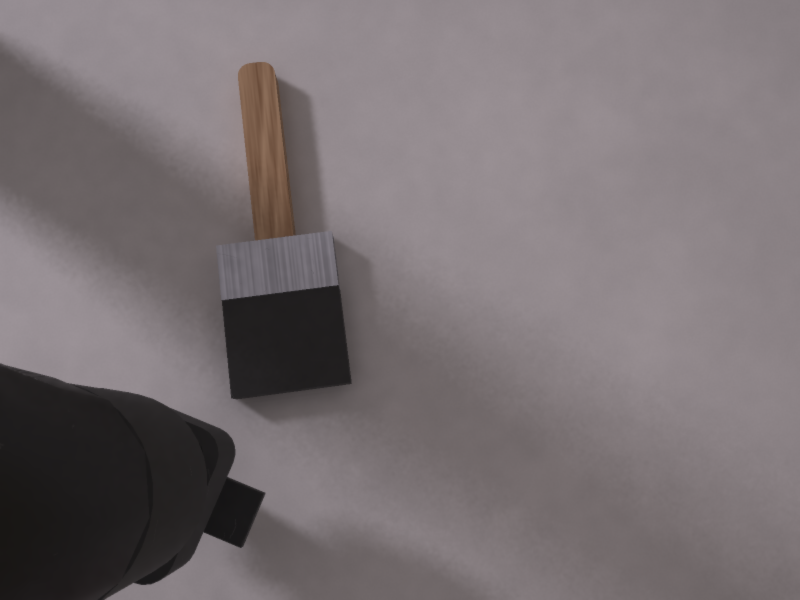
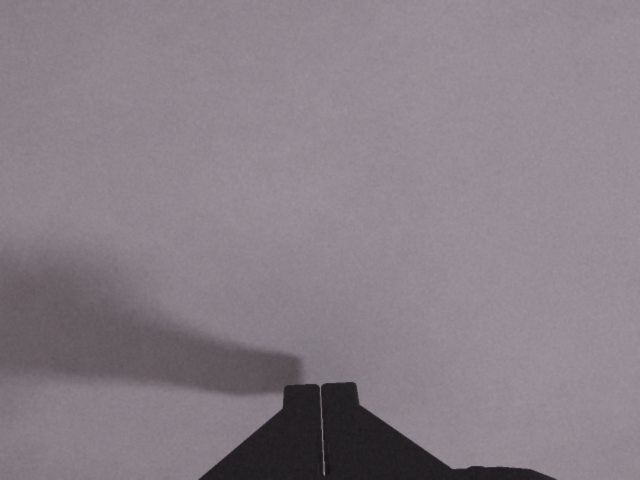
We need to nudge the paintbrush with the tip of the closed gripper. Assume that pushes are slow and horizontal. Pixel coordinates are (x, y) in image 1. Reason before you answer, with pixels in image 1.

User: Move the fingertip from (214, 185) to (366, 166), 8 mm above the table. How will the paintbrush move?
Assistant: Center of mass: (277, 257)
Looking along the push, its line passes 39 mm left of the center of mass.
Pushing on the left turns it clockwise.
Answer: It slides, and turns clockwise by about 45° (seen from above).
